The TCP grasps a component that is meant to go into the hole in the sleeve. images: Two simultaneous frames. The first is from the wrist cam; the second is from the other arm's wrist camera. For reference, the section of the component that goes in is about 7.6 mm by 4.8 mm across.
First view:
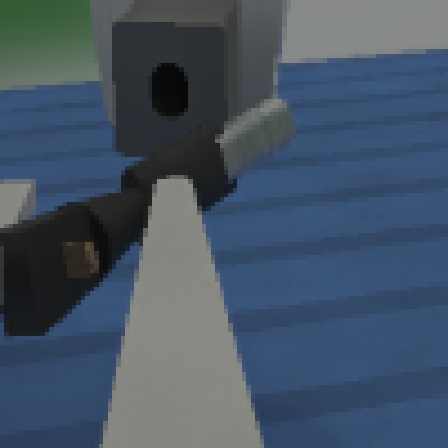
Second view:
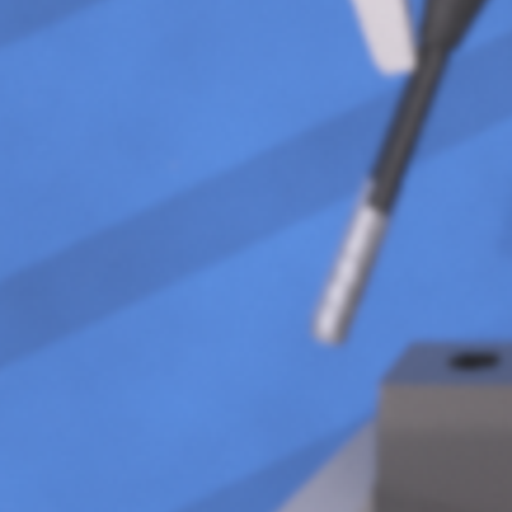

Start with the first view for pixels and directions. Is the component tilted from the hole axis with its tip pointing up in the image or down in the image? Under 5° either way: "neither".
neither

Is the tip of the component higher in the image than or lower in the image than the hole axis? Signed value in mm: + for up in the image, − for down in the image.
-2.3

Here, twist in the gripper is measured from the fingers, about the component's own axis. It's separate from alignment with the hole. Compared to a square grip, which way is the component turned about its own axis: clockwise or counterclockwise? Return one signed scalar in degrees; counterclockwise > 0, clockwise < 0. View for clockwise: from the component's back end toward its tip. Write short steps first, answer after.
Across its tip, its midline runs from (273,96) to (286,145)
Square in the fingers, that would run from (279,96) to (280,145)
So it's rolled about 16° counterclockwise
Final answer: 16

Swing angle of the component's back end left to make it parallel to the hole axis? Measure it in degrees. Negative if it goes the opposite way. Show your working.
Tip at (279,120)
50 mm back along its center line: (72,248)
If it were straight, that would be at (203,279)
The difference has a component of 138.7 px left
At about 8.09 px/mm, that's 138.7 / 8.09 = 17.1 mm
Its back end leans asin(17.1 / 50) = 20° that way, so its tip points right
Final answer: -20

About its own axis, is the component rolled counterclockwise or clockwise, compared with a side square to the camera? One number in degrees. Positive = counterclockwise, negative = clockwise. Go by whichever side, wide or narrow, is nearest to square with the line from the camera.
-18

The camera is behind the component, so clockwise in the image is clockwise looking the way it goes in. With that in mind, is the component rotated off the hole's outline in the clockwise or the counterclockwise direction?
It's rotated off in the counterclockwise direction.

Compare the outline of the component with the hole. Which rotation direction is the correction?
Clockwise
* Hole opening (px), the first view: (169,91)
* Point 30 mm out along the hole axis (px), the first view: (112,166)
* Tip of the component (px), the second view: (327,332)
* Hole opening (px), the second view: (474,360)
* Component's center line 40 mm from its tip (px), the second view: (445,22)
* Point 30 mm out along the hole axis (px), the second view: (478,106)
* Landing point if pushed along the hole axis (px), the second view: (326,355)
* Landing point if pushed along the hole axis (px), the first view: (282,114)

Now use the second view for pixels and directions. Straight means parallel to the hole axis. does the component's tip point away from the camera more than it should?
yes

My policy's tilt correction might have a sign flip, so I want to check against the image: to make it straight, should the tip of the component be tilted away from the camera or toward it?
The tip should be tilted toward the camera.
